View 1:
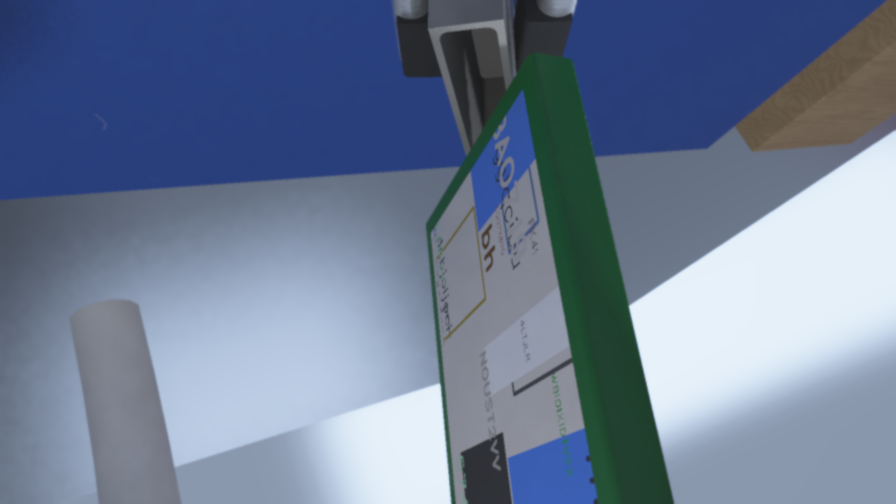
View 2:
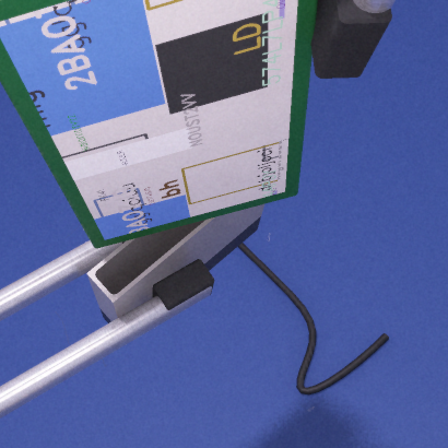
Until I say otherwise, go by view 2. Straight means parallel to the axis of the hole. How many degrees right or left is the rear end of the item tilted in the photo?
6.6° left.
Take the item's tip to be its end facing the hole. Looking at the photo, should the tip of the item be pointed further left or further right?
It should be pointed further left.
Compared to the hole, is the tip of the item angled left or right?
Right.
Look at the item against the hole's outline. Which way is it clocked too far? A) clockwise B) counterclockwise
A
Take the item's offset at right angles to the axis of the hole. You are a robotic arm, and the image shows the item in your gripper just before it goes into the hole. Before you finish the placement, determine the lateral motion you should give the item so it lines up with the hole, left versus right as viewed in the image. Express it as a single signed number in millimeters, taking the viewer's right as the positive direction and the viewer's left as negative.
-2.5 mm
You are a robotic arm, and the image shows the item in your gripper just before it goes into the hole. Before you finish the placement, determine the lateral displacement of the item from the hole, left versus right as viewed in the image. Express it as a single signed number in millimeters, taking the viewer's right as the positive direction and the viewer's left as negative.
+2.5 mm
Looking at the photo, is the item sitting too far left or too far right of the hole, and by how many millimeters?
Too far right, 2.5 mm
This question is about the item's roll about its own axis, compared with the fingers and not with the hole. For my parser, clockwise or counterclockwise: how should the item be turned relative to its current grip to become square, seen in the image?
clockwise
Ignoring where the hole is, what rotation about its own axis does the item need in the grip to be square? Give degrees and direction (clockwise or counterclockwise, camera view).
9.8° clockwise
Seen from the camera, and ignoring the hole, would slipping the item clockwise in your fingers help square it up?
Yes
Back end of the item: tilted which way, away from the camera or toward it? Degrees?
Away from the camera, 2.0°
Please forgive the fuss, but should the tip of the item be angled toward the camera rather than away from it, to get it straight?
No
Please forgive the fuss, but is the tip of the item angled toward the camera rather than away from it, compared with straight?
Yes
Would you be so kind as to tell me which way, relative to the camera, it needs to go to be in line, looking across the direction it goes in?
Toward the camera
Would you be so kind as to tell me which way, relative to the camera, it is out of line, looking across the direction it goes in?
Away from the camera
